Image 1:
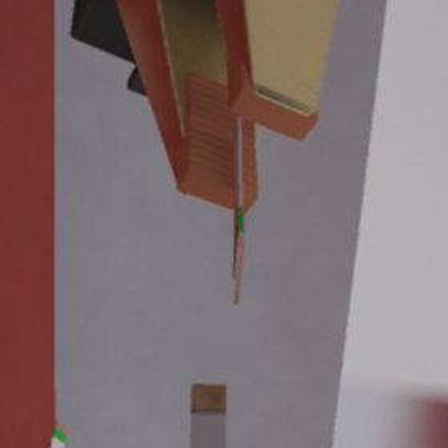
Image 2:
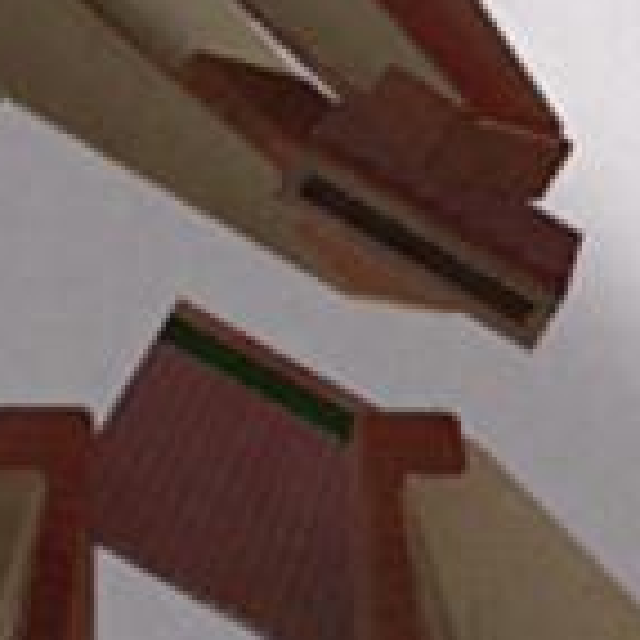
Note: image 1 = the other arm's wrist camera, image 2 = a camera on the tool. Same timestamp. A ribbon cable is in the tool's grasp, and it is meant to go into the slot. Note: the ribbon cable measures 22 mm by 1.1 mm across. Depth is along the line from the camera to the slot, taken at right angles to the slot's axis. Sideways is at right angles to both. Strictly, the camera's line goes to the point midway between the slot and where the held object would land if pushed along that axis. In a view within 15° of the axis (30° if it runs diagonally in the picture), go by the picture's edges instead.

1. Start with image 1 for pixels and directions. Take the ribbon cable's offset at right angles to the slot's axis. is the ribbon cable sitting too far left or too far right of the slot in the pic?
too far right

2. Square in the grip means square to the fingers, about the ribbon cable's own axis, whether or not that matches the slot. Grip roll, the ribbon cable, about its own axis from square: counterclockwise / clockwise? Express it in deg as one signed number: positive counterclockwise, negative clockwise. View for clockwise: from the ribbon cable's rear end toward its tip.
-26.9

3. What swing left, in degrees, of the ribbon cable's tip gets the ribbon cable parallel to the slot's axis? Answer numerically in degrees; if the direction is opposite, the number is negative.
0.3

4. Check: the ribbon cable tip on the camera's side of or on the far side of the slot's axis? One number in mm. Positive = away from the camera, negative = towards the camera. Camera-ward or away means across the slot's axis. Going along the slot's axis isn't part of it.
-3.7

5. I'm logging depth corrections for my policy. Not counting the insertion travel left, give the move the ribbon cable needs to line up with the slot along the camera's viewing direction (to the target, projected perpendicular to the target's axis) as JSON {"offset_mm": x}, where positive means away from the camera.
{"offset_mm": 3.7}

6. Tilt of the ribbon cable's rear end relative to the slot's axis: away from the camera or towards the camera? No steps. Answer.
Away

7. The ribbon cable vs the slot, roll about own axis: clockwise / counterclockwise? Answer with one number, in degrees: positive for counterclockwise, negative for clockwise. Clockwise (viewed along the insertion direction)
1.0
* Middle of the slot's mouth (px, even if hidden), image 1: (208, 407)
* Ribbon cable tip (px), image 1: (238, 278)
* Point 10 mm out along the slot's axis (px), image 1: (208, 360)
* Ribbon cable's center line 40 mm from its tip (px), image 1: (236, 123)
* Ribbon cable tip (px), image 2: (295, 368)
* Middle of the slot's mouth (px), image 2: (416, 248)
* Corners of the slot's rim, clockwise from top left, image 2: (310, 171), (536, 304), (522, 326), (298, 193)
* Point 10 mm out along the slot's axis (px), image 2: (400, 278)
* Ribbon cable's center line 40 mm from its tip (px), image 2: (214, 567)
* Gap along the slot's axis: 26.5 mm
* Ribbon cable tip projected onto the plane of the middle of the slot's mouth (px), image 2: (348, 280)
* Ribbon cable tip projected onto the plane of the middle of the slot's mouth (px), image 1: (239, 401)

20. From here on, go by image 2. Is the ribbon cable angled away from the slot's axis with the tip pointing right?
No

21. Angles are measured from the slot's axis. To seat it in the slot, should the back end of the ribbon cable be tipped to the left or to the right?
left
